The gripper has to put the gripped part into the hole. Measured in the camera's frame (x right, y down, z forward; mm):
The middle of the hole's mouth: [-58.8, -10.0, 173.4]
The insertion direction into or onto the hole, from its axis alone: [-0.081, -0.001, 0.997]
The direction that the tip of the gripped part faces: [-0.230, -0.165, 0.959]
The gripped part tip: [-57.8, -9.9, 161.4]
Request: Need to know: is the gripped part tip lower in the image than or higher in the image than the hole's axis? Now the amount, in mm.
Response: 0.1 mm lower

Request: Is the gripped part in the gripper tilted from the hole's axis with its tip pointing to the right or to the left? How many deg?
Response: 9° left

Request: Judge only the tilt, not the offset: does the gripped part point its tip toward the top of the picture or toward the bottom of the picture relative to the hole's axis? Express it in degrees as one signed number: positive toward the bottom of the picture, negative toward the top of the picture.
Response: -9
